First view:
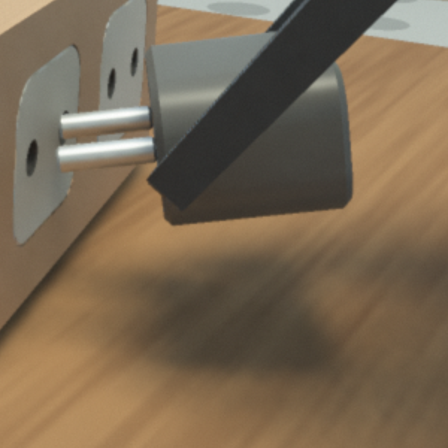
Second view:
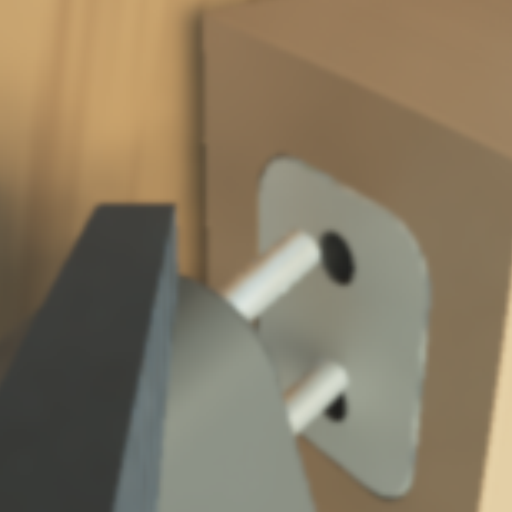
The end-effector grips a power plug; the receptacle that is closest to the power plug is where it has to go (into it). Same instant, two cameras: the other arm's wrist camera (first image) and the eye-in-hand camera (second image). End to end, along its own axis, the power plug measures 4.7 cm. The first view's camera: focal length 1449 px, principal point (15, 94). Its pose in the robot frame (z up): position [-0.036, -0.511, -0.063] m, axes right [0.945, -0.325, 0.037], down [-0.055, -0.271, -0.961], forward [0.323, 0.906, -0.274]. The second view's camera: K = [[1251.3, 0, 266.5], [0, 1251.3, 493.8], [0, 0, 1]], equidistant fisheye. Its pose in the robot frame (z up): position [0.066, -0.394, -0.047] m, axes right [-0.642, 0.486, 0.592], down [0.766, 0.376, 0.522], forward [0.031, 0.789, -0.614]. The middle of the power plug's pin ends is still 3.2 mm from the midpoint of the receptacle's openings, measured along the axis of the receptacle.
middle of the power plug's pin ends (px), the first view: (58, 143)
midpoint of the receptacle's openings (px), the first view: (48, 142)
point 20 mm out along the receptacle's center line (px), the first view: (159, 157)
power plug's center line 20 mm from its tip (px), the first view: (175, 130)
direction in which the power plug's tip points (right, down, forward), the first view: [-0.99, 0.11, 0.08]
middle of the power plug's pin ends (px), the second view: (322, 310)
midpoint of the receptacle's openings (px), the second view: (333, 330)
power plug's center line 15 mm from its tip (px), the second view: (229, 393)
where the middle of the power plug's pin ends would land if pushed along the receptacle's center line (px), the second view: (344, 301)
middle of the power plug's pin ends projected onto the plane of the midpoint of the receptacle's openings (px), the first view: (40, 140)

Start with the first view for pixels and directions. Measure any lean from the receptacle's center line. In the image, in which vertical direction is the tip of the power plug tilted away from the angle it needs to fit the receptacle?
Down

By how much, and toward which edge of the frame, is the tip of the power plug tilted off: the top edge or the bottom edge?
13.9° toward the bottom edge

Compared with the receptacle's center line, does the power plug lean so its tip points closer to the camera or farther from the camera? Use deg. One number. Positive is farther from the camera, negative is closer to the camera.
-11.9

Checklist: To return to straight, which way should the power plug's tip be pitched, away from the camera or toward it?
The tip should be pitched 11.9° away from the camera.

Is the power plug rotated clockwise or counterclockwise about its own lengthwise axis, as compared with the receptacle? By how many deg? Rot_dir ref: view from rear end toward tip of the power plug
0.6 degrees counterclockwise

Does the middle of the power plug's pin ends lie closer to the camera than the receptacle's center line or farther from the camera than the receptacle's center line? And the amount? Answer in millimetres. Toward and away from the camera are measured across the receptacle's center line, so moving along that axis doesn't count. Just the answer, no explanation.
5.1 mm closer

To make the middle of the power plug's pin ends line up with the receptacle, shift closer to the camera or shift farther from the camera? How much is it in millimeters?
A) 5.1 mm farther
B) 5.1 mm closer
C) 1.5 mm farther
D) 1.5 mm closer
A

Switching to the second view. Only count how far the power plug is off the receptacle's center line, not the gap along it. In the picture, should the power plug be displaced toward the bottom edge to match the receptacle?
Yes

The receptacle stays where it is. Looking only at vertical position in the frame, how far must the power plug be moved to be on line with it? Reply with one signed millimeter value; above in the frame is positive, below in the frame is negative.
-2.6 mm
